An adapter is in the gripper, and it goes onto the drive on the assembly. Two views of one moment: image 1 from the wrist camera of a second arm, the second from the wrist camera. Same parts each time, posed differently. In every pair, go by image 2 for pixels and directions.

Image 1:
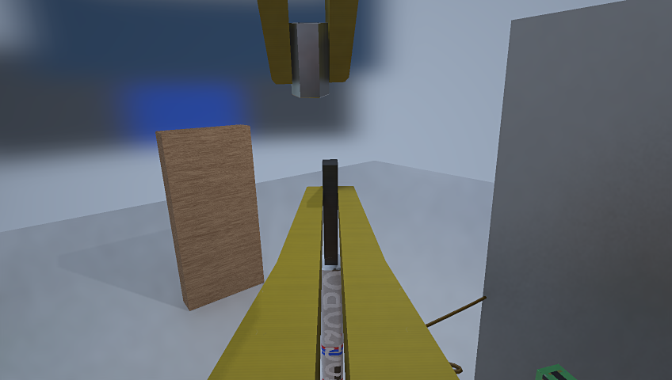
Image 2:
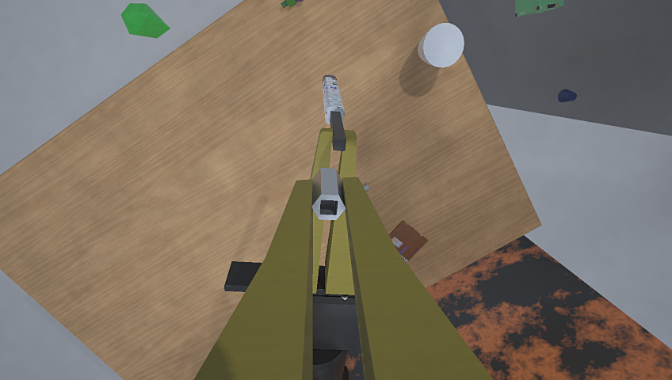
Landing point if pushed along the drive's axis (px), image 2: (325,154)

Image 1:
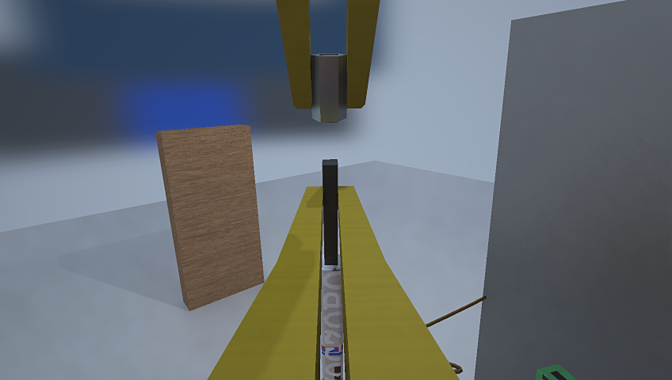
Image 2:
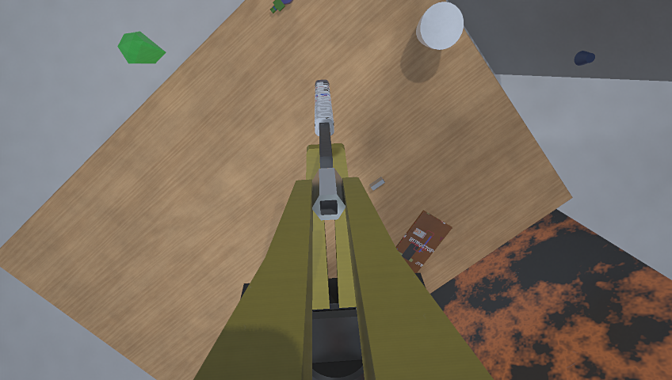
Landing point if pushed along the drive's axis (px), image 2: (326,162)

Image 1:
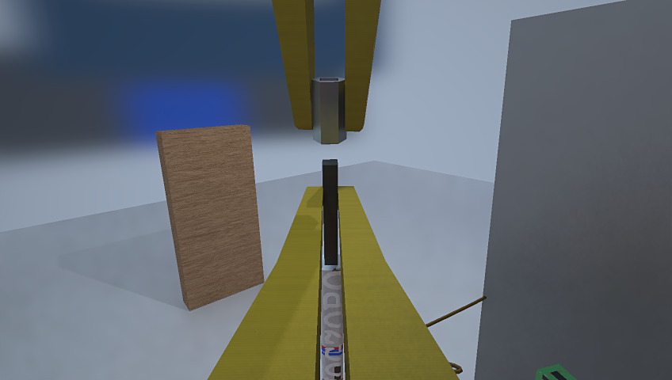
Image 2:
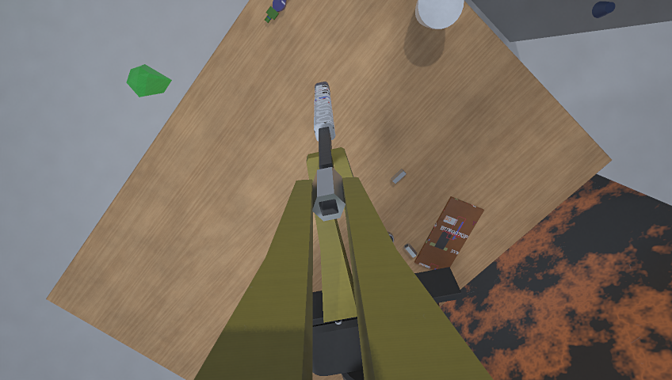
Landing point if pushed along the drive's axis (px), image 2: (326,169)

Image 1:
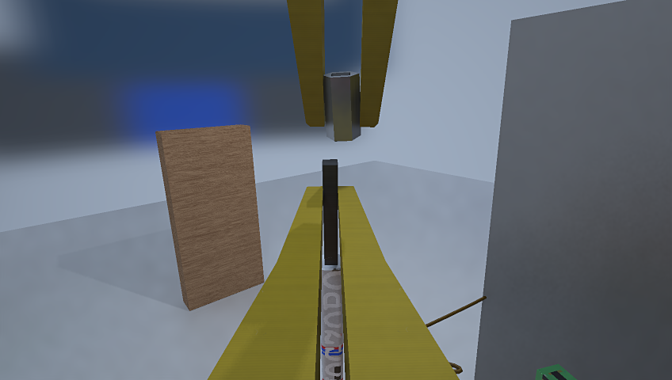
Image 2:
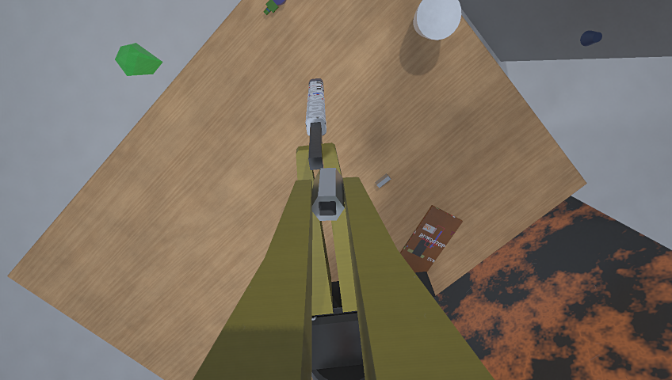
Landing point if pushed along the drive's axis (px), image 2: (328,167)

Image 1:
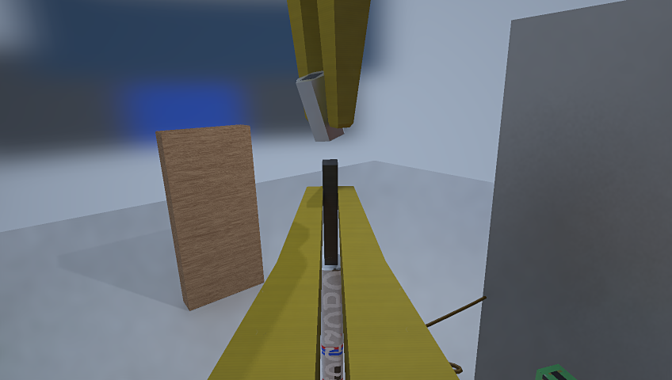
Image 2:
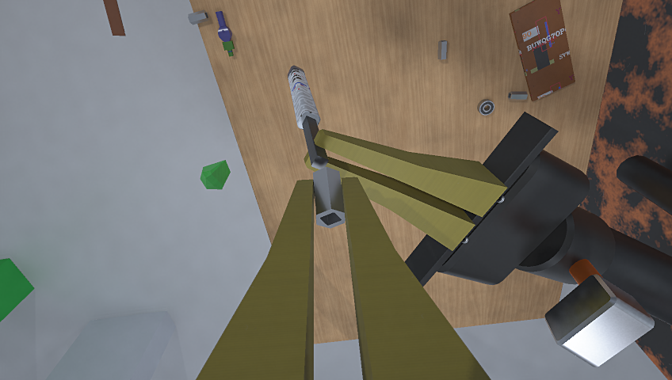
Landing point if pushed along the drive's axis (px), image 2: (322,163)
